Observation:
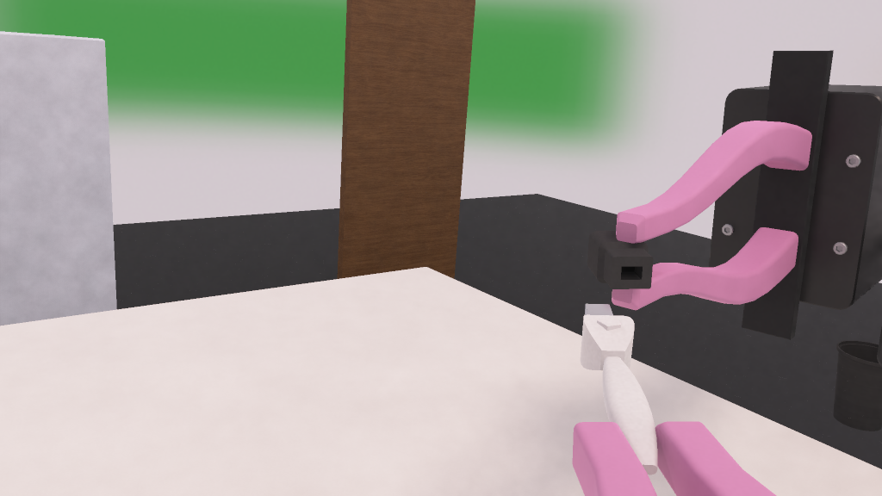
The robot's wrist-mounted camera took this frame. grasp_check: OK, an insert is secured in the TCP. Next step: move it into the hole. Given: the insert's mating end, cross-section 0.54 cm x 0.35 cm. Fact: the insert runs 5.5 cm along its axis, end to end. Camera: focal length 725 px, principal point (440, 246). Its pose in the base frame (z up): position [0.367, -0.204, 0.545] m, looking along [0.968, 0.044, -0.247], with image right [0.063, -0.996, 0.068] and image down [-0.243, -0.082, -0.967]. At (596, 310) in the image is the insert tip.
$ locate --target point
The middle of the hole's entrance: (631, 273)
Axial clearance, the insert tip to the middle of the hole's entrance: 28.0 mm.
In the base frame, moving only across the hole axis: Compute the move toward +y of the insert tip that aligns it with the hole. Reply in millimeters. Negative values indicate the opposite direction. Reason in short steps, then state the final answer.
Move to the right ≈ 15.5 mm, along [0.07, -0.99, 0.07]
Move toward the bottom of the picture ≈ -0.2 mm, along [0.02, -0.07, -1.00]
y: 15.5 × -0.99 + -0.2 × -0.07 = -15.3 mm
Answer: -15.3
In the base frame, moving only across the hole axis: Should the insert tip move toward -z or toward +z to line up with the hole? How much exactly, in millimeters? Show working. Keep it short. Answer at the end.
Move to the right ≈ 15.5 mm, along [0.07, -0.99, 0.07]
Move toward the bottom of the picture ≈ -0.2 mm, along [0.02, -0.07, -1.00]
z: 15.5 × 0.07 + -0.2 × -1.0 = 1.3 mm
Answer: +z, 1.3 mm
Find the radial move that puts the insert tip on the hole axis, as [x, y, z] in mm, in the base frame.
[1.1, -15.4, 1.3]
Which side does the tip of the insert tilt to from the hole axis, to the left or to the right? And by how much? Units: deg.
right, 4°
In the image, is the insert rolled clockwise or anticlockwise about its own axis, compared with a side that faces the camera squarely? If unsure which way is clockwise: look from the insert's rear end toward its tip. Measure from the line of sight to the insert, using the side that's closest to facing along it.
clockwise
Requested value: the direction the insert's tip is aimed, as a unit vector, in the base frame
[0.99, 0.02, 0.14]
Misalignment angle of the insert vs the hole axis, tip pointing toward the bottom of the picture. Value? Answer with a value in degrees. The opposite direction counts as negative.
-7
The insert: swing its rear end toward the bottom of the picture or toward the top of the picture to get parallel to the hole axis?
up
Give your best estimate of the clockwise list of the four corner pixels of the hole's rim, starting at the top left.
(621, 266), (642, 266), (641, 279), (620, 279)
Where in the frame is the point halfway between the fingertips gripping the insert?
(635, 441)
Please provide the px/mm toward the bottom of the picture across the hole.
3.6
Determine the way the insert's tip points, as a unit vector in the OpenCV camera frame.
[0.05, -0.38, 0.92]
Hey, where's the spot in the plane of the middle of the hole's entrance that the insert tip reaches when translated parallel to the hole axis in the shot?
(573, 274)
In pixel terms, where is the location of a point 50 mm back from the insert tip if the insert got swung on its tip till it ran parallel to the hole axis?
(664, 417)
